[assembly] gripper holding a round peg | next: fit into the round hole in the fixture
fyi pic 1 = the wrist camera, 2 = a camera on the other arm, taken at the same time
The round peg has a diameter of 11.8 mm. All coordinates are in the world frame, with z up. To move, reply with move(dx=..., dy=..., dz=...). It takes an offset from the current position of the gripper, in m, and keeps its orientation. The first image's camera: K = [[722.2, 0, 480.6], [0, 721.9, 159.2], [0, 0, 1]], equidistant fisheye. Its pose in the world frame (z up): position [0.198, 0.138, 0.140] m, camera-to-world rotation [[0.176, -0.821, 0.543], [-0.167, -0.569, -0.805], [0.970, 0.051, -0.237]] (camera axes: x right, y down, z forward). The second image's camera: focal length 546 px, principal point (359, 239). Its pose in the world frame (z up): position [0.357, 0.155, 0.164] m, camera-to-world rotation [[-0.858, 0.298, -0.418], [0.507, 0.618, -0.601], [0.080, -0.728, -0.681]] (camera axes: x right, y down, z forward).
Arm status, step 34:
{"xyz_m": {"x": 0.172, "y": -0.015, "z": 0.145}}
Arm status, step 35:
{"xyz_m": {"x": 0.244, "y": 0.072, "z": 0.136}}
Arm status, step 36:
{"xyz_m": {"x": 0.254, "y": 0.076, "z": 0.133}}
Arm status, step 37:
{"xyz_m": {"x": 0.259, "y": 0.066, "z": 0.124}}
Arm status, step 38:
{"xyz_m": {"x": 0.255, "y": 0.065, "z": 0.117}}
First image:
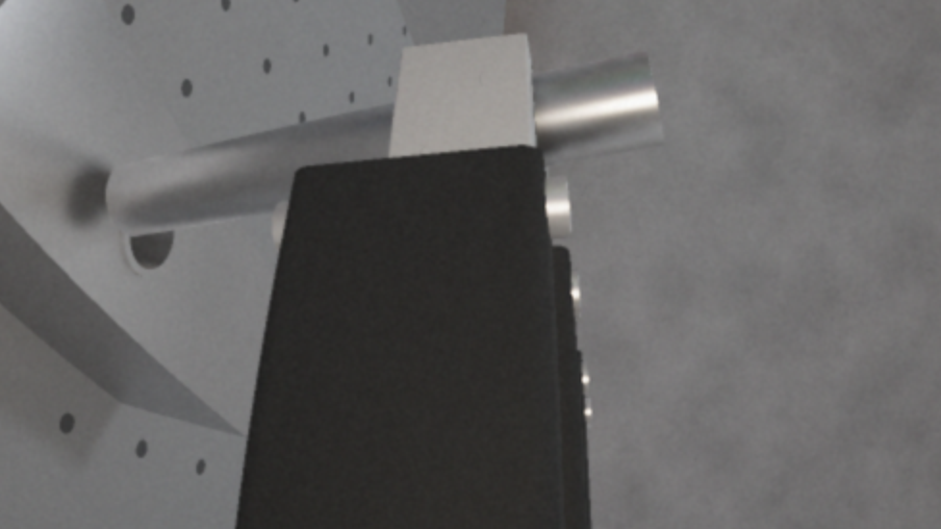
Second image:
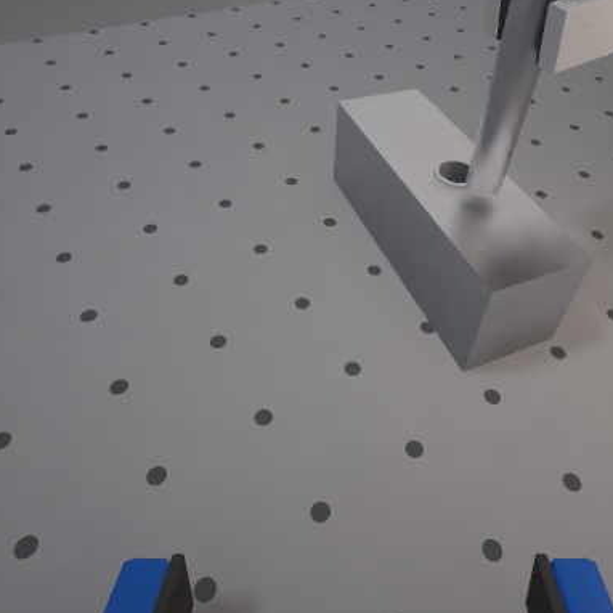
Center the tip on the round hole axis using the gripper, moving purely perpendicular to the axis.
move(dx=0.000, dy=-0.012, dz=0.000)

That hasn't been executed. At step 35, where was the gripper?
{"x": 0.244, "y": 0.072, "z": 0.136}

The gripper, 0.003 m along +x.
move(dx=0.003, dy=0.000, dz=0.000)
